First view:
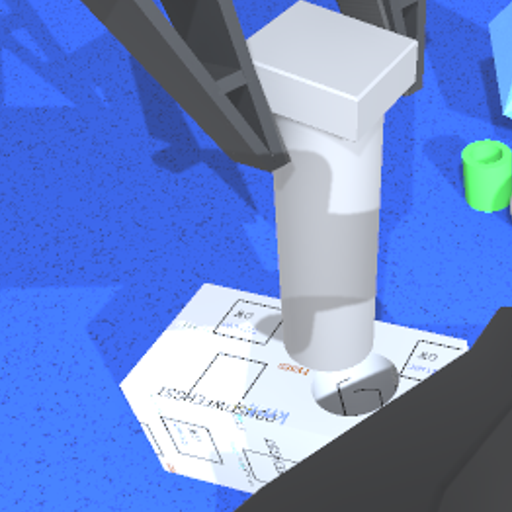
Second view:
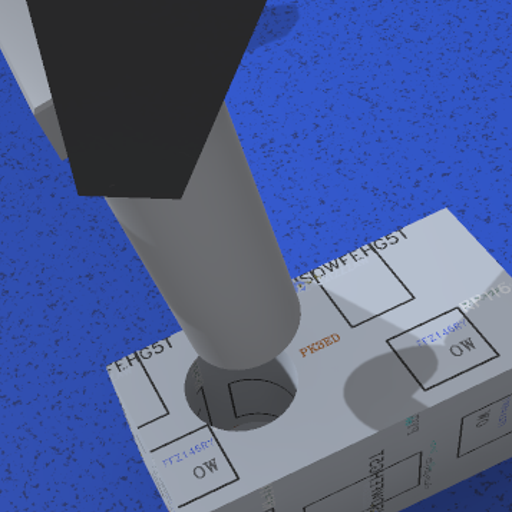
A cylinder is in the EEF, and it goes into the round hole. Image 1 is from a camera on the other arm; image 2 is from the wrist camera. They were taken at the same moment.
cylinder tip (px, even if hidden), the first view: (329, 344)
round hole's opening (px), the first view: (355, 382)
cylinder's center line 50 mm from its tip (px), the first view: (328, 192)
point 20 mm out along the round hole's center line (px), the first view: (343, 332)
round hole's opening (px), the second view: (240, 382)
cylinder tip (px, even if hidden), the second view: (245, 323)
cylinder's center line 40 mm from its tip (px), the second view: (189, 206)
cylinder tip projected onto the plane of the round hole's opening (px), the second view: (253, 368)
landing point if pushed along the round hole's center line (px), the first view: (339, 384)
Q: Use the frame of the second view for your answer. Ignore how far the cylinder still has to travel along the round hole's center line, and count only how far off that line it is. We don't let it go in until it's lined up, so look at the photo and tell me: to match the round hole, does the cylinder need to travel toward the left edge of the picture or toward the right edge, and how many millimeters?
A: Toward the left edge, 3.3 mm
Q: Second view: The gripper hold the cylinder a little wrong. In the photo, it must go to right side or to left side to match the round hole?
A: Left side
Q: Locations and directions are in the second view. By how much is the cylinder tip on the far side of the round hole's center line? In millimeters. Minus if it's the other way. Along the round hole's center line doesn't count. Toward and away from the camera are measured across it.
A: 2.9
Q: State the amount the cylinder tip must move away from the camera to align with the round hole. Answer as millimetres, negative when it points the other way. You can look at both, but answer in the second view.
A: -2.9
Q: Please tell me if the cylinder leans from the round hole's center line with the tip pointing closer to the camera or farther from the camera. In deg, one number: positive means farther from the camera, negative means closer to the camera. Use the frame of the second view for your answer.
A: 5
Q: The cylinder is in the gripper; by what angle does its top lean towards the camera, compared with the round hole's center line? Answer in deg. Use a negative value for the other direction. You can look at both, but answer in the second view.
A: 5
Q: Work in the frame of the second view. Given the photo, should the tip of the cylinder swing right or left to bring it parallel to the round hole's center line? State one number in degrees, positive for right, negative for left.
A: -8
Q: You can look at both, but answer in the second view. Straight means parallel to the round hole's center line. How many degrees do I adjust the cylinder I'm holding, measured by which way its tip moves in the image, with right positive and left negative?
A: -8°
